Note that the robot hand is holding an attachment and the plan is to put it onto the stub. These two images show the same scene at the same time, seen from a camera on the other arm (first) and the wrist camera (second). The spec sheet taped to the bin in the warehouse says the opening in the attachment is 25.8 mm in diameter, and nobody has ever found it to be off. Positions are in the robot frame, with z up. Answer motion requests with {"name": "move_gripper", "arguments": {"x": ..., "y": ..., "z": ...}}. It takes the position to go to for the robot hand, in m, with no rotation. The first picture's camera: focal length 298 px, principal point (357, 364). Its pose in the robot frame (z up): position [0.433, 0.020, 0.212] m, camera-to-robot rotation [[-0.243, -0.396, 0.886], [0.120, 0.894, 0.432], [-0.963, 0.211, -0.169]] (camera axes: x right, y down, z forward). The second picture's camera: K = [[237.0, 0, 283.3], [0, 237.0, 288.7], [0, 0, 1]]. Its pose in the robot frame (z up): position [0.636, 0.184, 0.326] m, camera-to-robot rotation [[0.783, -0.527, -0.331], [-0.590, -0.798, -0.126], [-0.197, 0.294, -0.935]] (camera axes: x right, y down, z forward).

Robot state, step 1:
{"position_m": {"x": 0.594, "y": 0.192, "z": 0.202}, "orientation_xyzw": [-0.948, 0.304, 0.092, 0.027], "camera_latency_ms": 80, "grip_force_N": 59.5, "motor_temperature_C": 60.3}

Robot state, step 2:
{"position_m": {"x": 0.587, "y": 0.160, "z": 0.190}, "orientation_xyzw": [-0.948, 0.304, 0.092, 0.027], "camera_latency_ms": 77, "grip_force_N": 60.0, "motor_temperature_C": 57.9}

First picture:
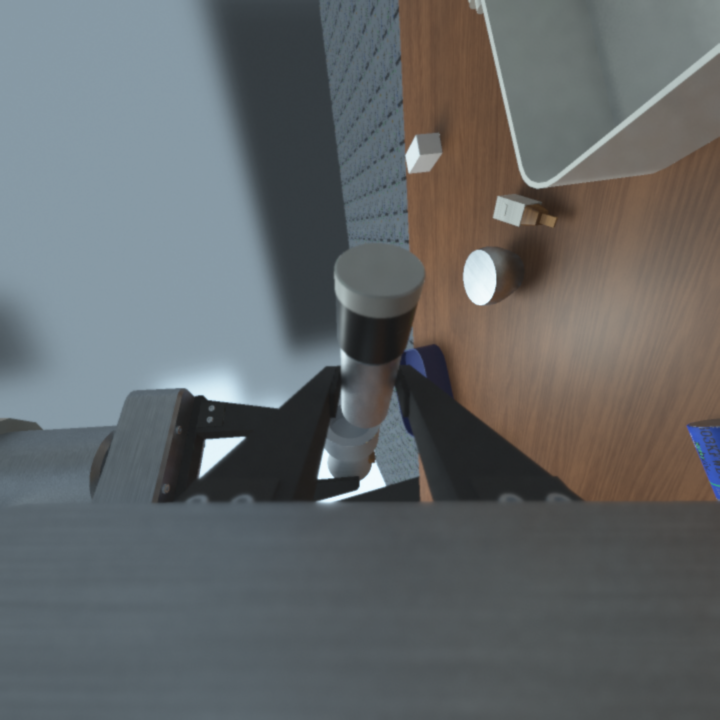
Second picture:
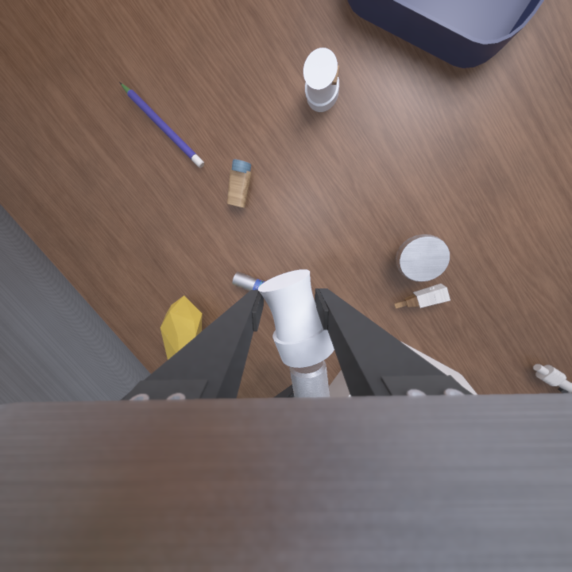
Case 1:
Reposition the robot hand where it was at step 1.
{"name": "move_gripper", "arguments": {"x": 0.594, "y": 0.192, "z": 0.202}}
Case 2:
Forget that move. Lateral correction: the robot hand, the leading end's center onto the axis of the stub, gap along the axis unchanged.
{"name": "move_gripper", "arguments": {"x": 0.584, "y": 0.162, "z": 0.183}}
